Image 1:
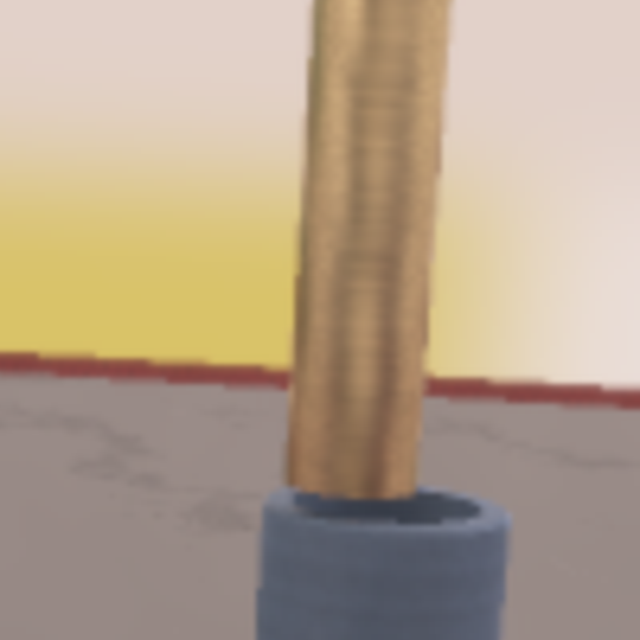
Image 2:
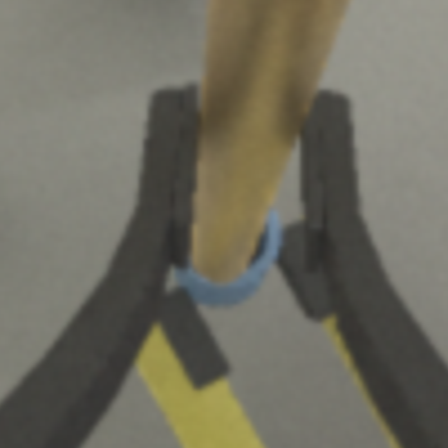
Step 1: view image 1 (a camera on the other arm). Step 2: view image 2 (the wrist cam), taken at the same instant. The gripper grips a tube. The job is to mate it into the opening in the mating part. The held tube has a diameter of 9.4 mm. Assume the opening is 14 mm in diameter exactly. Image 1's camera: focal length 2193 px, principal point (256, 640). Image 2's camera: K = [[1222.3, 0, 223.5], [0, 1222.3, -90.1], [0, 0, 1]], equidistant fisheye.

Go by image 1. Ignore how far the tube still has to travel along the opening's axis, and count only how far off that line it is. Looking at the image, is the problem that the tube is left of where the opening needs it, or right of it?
It's left of it.
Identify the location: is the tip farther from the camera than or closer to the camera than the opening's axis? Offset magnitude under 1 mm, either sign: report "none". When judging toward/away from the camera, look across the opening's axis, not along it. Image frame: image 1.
closer
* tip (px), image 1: (350, 485)
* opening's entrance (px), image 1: (387, 504)
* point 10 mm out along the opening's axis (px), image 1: (396, 366)
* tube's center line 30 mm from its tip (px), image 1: (379, 47)
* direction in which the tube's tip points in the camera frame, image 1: [-0.05, 0.97, 0.25]
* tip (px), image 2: (220, 255)
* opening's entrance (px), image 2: (226, 233)
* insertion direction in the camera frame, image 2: [-0.03, 0.41, 0.91]
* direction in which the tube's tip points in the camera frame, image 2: [-0.03, 0.41, 0.91]
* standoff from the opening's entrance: 1.8 mm
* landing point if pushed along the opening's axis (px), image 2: (220, 257)
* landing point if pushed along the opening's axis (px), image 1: (348, 509)
